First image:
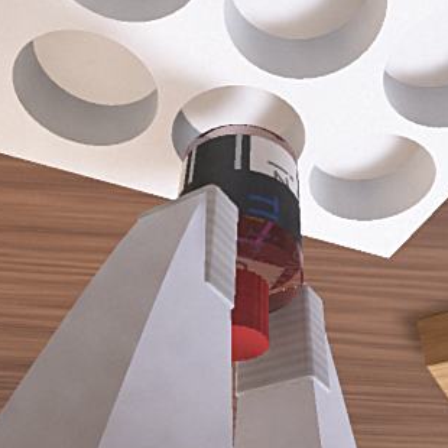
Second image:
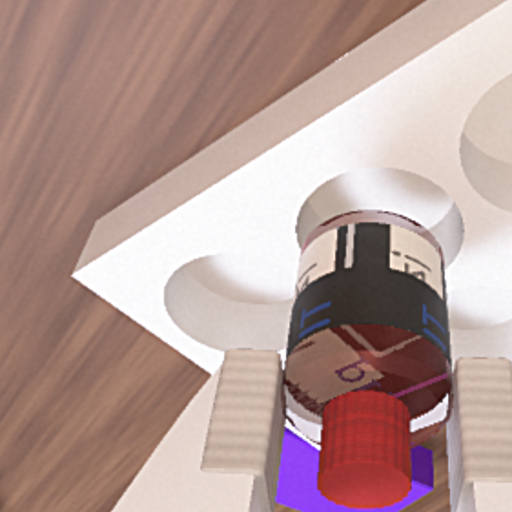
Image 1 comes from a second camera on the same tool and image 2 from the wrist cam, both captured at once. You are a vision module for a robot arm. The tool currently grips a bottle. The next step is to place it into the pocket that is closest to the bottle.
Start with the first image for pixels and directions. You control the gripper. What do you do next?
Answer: It's lined up and straight, so slide it straight in.

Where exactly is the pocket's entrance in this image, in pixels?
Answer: [238, 139]

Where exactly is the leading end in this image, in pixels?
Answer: [240, 162]

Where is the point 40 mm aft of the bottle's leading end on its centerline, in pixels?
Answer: [233, 307]

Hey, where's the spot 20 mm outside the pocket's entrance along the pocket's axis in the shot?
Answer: [235, 199]

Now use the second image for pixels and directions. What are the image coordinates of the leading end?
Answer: [371, 258]

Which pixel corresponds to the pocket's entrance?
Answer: [379, 235]

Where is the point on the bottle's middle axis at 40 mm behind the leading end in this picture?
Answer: [365, 440]

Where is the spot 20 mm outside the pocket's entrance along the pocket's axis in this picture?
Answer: [377, 310]

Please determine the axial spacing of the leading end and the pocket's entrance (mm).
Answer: 7 mm

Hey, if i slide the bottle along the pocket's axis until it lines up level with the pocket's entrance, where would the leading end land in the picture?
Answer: [372, 235]

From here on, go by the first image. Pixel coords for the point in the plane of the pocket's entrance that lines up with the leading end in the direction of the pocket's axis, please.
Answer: [241, 143]

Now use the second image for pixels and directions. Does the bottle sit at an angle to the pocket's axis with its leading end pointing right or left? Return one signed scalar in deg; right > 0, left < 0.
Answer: 0

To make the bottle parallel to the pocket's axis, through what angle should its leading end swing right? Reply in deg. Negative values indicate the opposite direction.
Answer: 0
